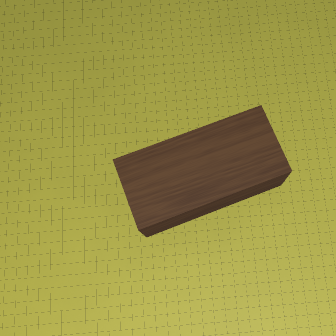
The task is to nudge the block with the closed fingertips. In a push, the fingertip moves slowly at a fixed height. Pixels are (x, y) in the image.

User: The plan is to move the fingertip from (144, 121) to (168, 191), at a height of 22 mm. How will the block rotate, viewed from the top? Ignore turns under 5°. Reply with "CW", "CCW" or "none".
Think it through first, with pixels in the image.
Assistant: In the image, it goes mostly down.
The center of mass is at (202, 173).
The push's line passes left of the center of mass.
Pushing down, left of the center of mass, turns it counterclockwise.
Answer: CCW
